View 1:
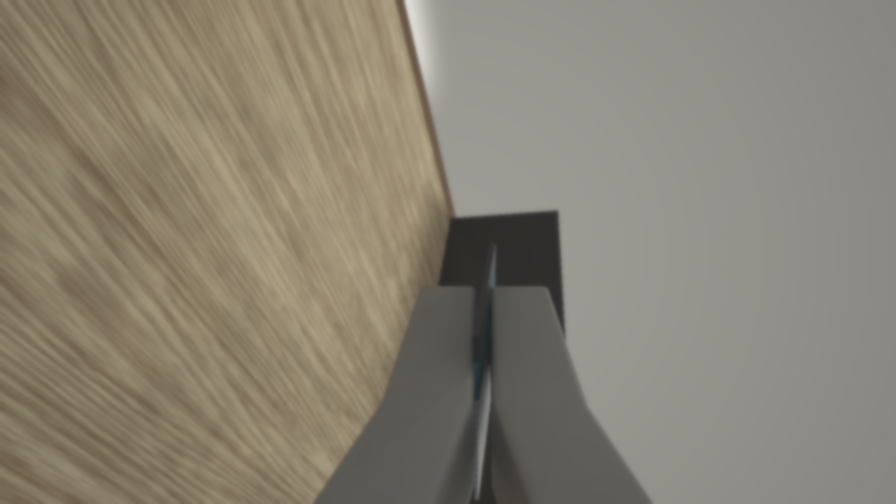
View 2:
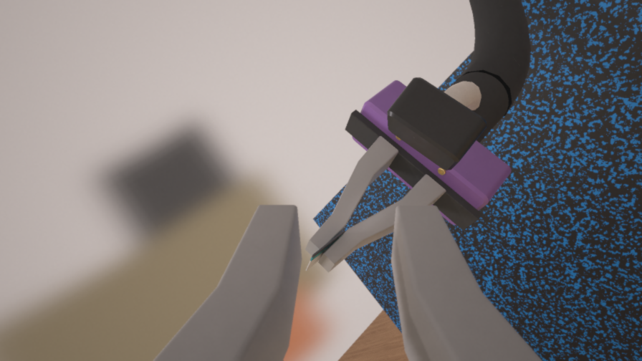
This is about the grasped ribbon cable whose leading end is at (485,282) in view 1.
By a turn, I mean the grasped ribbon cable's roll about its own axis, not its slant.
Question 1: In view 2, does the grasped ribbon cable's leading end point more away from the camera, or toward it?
Toward
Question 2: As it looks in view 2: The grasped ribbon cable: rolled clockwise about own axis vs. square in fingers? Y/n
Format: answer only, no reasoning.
Yes
